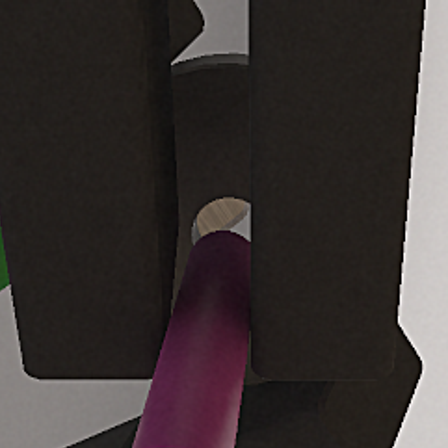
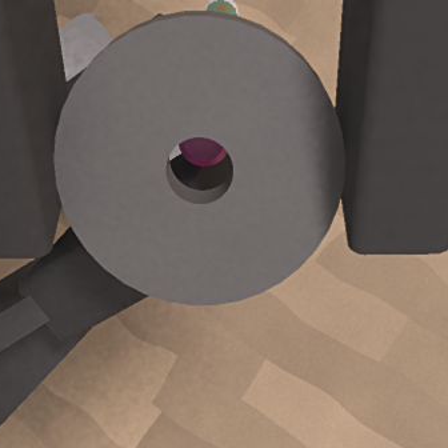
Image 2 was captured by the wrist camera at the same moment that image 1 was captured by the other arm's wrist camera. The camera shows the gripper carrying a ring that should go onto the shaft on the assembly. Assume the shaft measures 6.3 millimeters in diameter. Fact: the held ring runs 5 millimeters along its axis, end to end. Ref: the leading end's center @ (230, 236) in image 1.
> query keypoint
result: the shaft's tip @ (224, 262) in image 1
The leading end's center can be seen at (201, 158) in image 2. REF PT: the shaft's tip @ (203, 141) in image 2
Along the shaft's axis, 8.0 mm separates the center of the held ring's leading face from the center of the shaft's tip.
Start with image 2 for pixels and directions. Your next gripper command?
It's lined up and straight, so slide it straight on.
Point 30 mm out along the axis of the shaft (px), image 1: (242, 176)
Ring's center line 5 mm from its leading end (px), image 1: (233, 220)
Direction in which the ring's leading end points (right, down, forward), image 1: [-0.04, 0.50, -0.87]
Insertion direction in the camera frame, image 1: [-0.04, 0.50, -0.87]
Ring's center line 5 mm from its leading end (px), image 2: (199, 170)
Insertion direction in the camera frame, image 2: [0.00, -0.47, 0.88]
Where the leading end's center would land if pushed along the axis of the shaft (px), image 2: (203, 142)
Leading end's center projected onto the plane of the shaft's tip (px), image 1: (224, 262)
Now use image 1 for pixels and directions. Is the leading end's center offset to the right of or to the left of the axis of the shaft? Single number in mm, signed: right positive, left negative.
0
